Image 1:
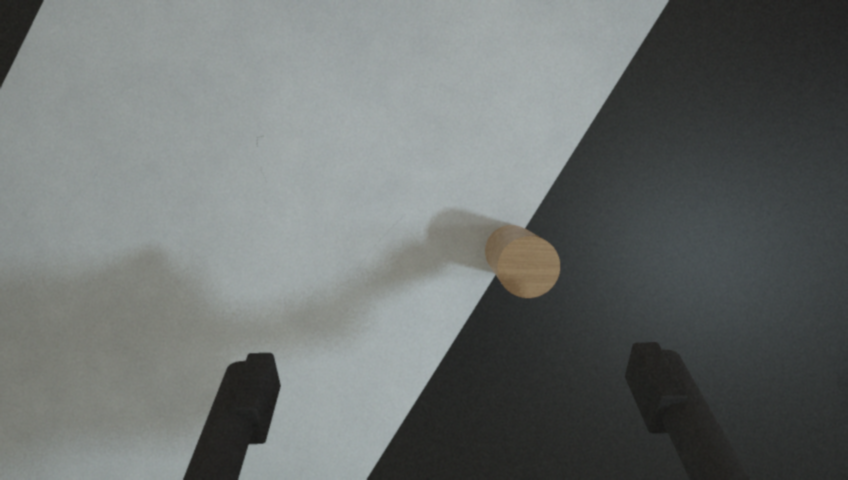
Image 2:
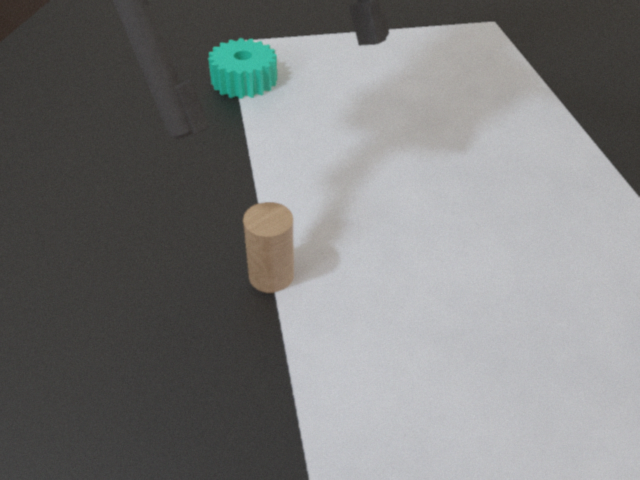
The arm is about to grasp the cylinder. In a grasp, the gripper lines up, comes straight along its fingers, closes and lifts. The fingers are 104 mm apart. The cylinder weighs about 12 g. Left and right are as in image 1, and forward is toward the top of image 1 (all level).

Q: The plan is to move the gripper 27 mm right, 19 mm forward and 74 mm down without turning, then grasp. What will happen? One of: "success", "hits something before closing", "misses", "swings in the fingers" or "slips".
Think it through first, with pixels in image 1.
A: Open fingertips: (385, 262) and (628, 256)
Their height above the table: 23 mm
Way in: clear.
The fingers overlap it by 23 mm from their tips.
Width at the pads: 24 mm
Once gripped, the pads press on it head-on.
Weight: about 12 g
Center of mass: (519, 258)
The pads can hold that.
Answer: success

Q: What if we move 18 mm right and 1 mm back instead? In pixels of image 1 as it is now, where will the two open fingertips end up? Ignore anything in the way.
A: (339, 371) and (689, 362)

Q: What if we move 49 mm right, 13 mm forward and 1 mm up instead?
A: (442, 328) and (798, 319)

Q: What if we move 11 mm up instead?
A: (267, 383) and (642, 373)

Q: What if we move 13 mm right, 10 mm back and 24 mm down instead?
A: (334, 372) and (637, 364)

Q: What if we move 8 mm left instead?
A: (252, 369) and (602, 360)

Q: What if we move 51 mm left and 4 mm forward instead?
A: (103, 358) and (455, 348)

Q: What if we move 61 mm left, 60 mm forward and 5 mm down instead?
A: (65, 164) and (421, 154)

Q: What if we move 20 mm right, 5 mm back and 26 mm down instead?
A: (355, 356) and (655, 348)
